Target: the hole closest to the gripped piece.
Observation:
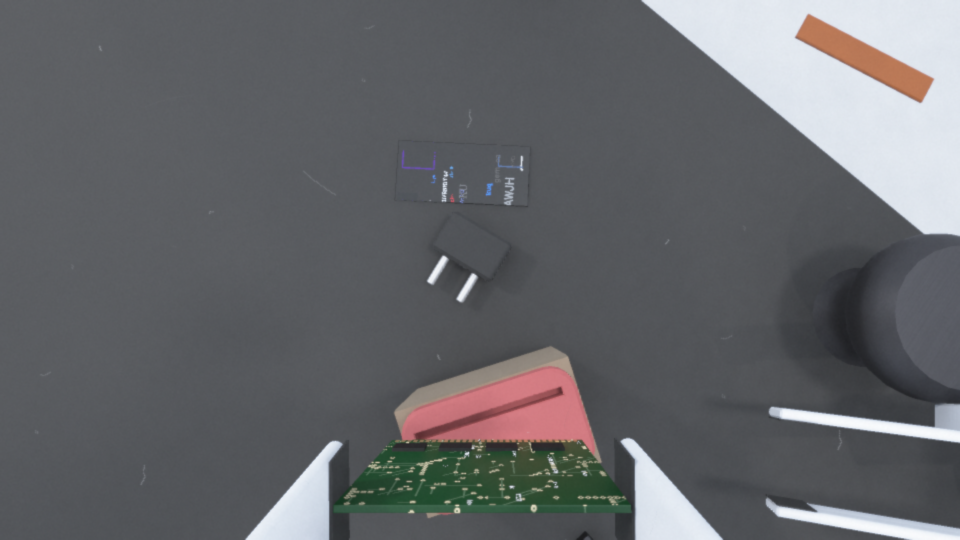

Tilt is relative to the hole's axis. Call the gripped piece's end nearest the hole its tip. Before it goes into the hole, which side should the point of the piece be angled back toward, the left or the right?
It should be angled back toward the left.
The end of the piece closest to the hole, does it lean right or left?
It leans right.
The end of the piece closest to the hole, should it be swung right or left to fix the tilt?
It should be swung left.
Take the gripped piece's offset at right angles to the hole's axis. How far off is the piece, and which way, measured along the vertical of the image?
3.7 mm toward the top
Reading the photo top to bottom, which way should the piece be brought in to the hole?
Toward the bottom
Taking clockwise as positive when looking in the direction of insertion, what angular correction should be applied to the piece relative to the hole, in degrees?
-17°
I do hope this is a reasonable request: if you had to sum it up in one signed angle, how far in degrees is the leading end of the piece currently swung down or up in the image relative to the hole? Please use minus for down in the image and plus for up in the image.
-6°
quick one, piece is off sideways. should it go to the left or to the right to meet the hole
to the right
